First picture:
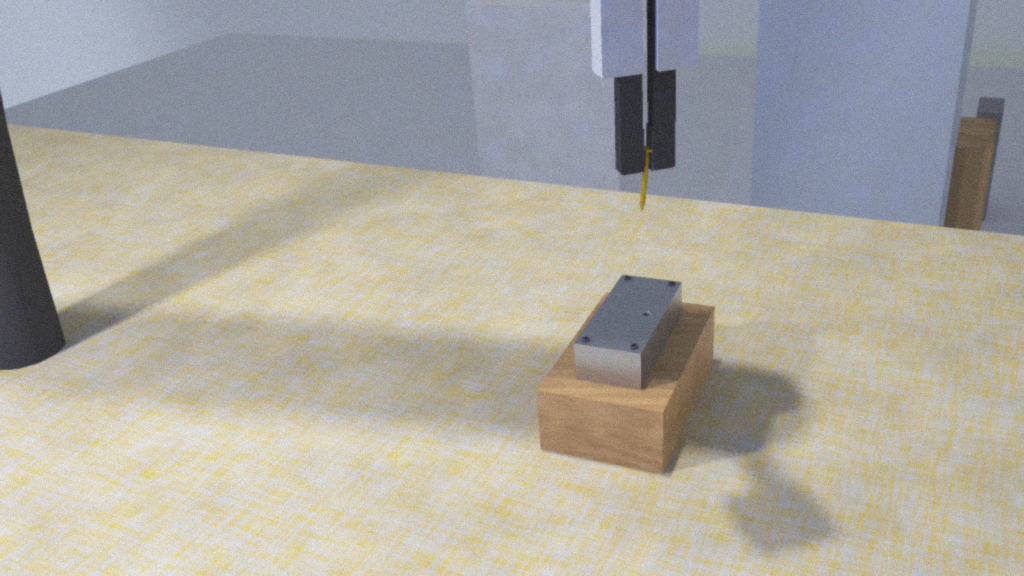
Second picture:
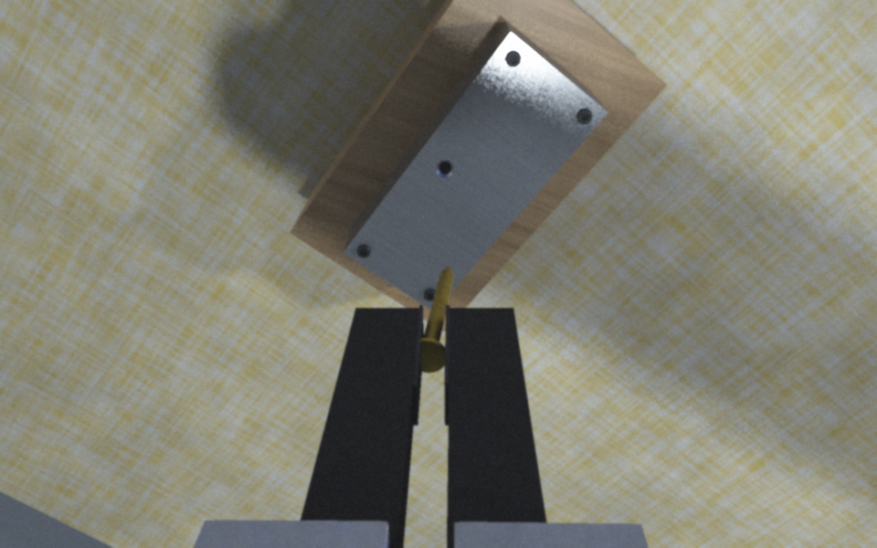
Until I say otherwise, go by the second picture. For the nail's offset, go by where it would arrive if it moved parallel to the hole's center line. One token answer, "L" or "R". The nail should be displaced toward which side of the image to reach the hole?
L
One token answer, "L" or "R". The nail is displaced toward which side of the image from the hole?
R
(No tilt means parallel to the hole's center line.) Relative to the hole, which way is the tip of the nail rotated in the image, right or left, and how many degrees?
Right, 5.9 degrees
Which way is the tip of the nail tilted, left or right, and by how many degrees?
Right, 5.9 degrees
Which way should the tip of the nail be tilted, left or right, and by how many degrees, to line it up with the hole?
Left, 5.9 degrees
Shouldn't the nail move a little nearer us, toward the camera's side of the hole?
Yes
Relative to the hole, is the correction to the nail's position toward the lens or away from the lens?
Toward the lens
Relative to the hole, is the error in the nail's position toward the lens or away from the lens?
Away from the lens
